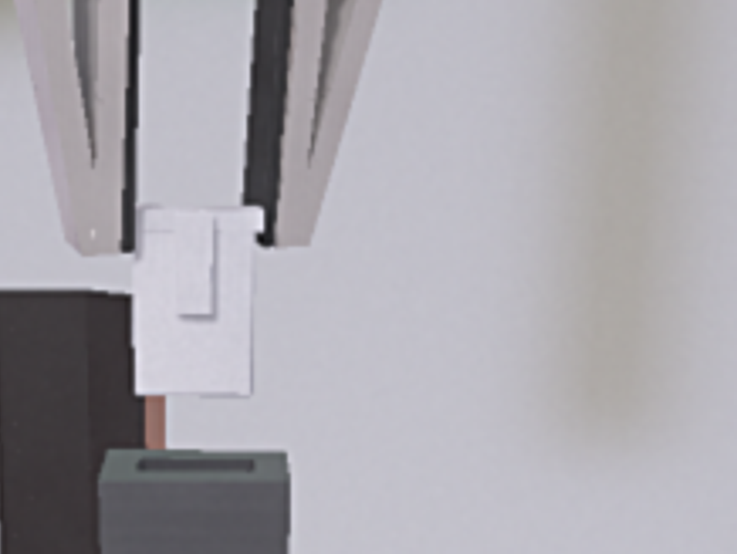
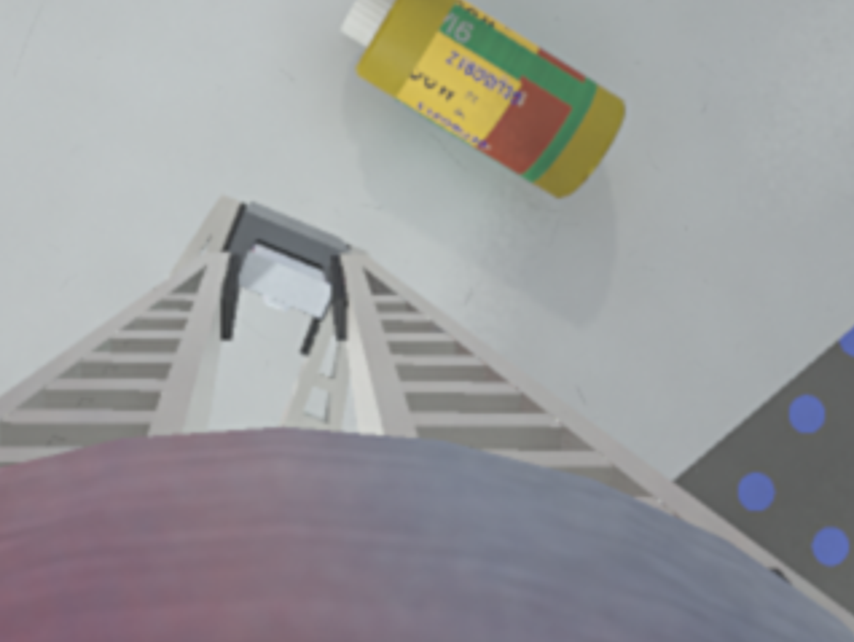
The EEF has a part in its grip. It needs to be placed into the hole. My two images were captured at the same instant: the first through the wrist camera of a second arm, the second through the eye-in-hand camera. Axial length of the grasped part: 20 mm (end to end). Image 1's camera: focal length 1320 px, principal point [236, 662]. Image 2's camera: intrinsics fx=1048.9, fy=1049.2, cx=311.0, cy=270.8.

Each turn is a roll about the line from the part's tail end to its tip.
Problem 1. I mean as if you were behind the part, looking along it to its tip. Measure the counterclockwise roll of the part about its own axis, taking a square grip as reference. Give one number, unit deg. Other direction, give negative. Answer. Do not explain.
-22
